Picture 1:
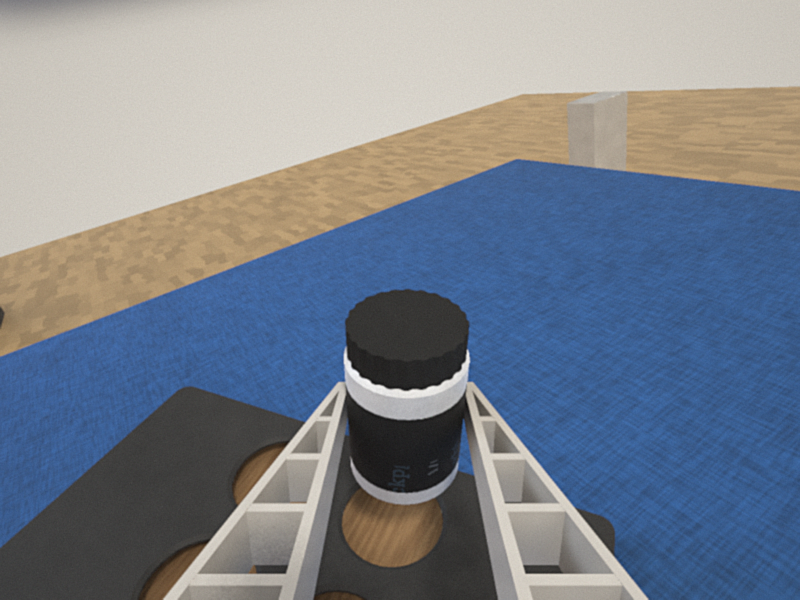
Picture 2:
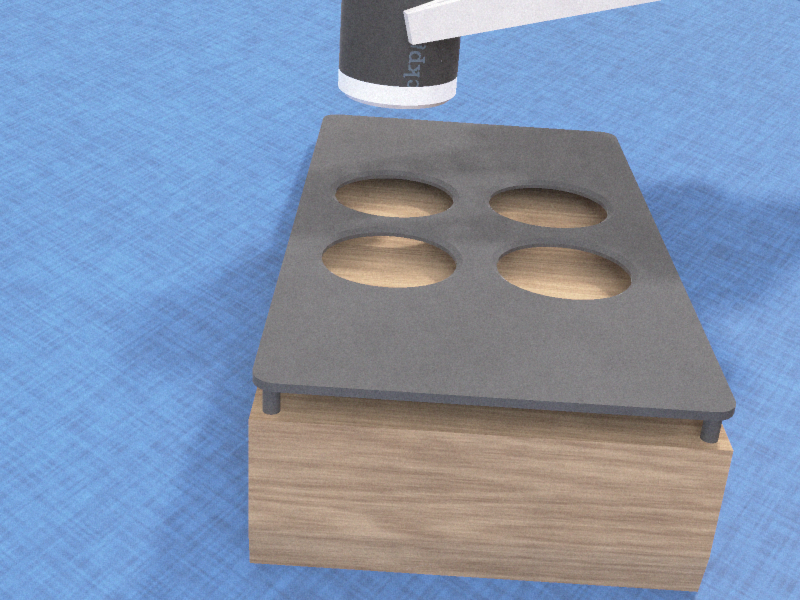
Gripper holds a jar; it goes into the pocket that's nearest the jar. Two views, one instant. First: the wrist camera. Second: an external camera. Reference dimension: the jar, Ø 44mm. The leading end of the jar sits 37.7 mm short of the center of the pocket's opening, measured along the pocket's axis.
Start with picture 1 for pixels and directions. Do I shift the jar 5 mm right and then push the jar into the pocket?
No. That move goes the wrong way. Shift the jar 5 mm left. Then push it straight in.
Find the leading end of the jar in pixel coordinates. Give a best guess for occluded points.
(404, 460)
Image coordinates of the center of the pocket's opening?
(392, 515)
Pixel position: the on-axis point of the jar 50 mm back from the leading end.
(406, 367)
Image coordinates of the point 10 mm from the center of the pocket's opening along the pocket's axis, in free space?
(392, 501)
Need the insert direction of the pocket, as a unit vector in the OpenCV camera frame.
[-0.01, 0.84, 0.54]
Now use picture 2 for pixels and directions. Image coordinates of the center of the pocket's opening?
(394, 192)
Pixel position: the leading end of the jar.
(396, 93)
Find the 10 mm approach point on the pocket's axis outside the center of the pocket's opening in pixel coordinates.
(396, 167)
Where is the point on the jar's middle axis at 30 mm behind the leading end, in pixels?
(401, 12)
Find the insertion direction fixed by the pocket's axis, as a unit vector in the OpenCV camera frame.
[-0.06, 0.89, 0.44]
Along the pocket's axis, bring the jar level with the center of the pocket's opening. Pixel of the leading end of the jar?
(391, 187)
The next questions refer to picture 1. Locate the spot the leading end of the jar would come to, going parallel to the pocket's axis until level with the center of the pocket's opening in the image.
(403, 516)
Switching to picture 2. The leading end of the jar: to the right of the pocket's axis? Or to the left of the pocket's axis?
Left
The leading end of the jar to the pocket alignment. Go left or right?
Right
